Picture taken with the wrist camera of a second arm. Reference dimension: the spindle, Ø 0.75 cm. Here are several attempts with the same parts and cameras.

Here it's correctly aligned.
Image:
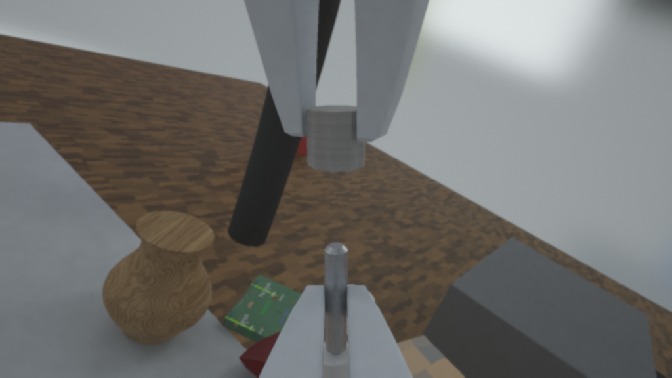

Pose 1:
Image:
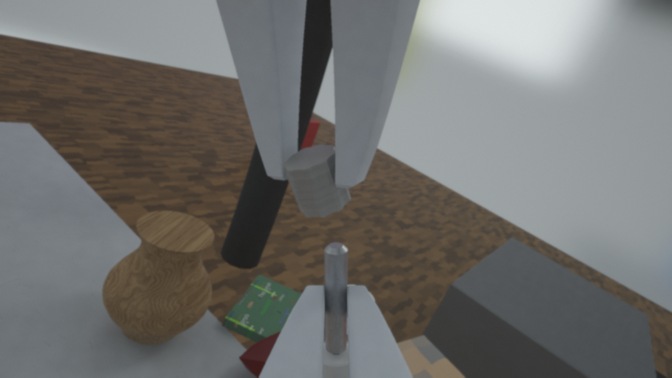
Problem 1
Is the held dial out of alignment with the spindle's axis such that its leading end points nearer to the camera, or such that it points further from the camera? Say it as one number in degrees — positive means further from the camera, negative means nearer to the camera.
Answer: 10
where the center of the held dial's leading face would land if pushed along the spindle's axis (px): (326, 239)
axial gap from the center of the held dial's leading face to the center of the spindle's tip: 12.6 mm

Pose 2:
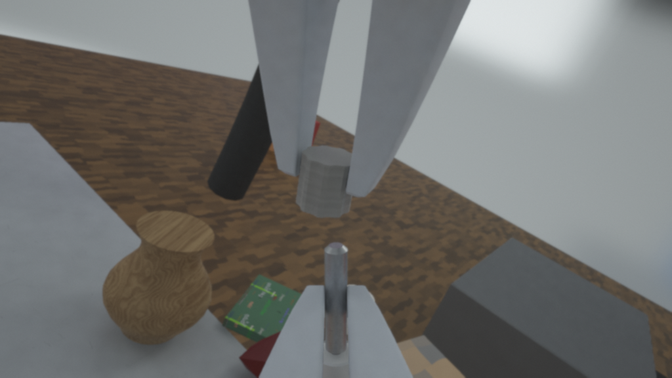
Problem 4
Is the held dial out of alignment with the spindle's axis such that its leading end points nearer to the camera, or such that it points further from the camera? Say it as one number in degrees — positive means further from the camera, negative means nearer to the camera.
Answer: 7
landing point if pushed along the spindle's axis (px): (323, 242)
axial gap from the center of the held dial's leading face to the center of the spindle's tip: 12.8 mm

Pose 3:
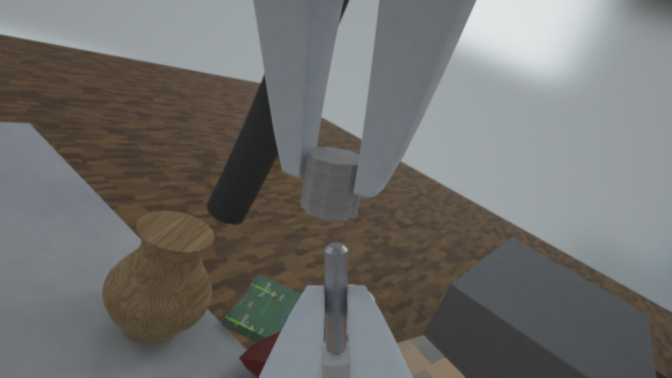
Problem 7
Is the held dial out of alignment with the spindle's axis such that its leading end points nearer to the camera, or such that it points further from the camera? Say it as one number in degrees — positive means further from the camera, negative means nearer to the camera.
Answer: 3
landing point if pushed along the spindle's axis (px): (328, 251)
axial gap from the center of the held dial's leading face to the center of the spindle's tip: 13.8 mm

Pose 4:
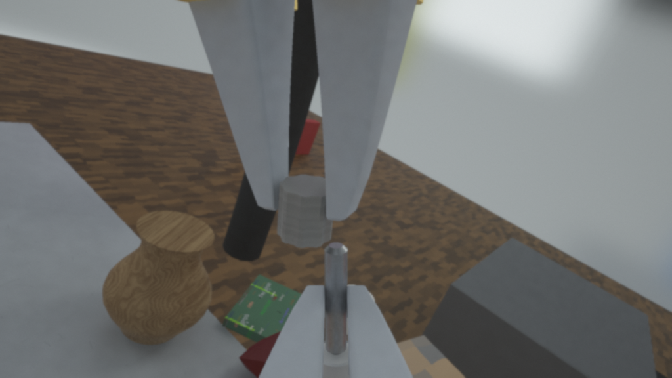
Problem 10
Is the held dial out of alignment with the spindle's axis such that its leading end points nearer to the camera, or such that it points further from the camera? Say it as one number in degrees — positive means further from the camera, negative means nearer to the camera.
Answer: 6
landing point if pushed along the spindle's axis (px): (304, 246)
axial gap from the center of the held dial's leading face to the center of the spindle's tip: 4.2 mm

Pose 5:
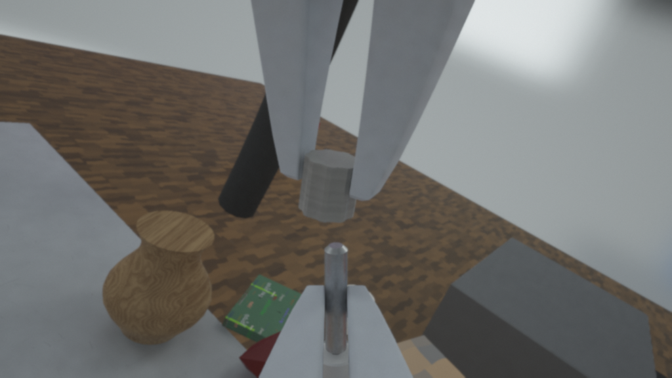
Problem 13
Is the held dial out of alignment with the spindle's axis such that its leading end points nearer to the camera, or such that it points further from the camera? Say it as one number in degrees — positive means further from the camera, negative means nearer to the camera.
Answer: 5
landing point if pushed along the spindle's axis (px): (326, 248)
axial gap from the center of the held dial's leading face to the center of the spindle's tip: 12.6 mm

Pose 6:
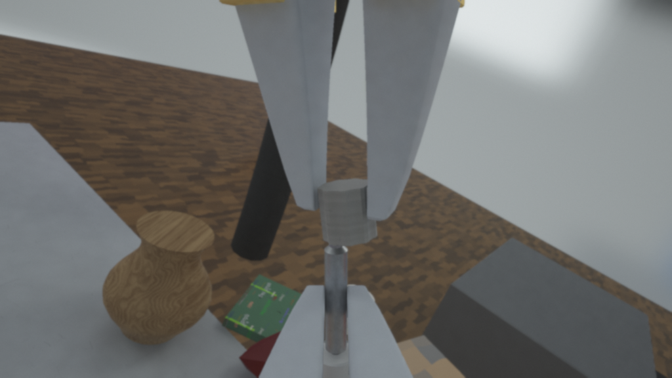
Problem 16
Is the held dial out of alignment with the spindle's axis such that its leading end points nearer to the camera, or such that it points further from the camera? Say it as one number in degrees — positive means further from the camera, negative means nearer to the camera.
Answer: -5
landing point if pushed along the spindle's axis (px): (350, 246)
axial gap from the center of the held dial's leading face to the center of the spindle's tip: 3.4 mm

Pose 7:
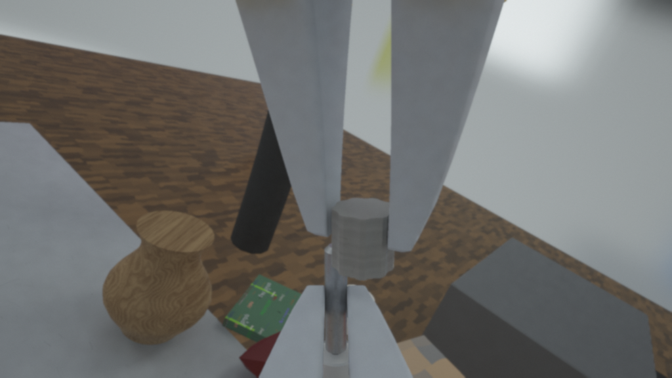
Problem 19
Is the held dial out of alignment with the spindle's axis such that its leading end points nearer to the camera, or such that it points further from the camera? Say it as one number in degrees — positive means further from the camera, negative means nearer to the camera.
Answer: 0
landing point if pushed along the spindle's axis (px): (362, 272)
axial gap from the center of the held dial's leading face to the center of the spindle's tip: 2.3 mm
